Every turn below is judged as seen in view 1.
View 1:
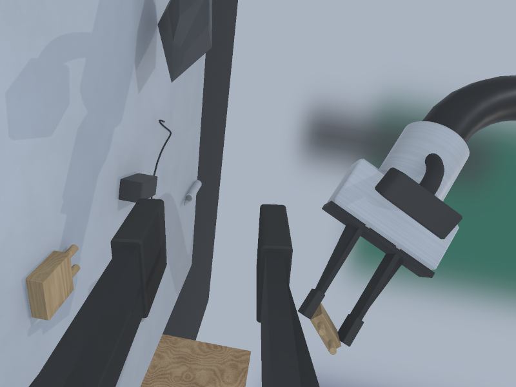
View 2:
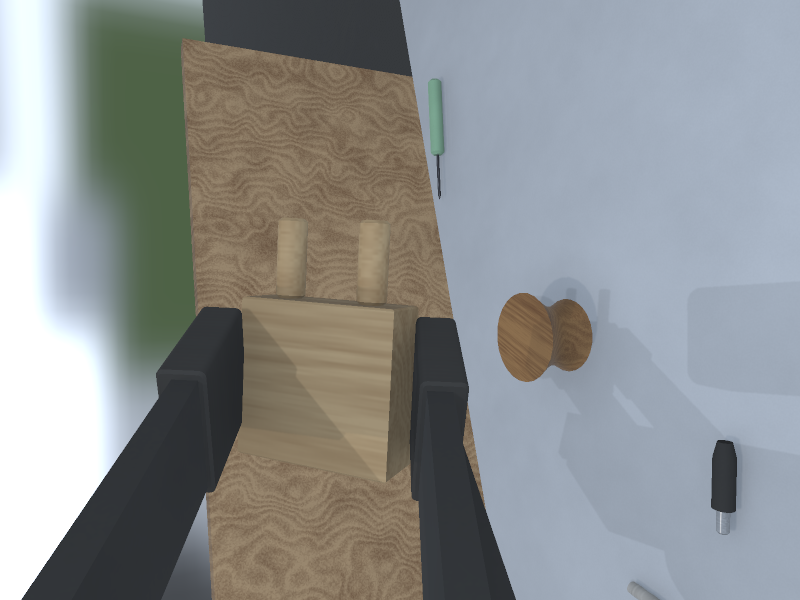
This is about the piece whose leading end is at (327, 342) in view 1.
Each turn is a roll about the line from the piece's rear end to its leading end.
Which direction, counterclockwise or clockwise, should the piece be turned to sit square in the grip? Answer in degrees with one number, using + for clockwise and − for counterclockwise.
-25
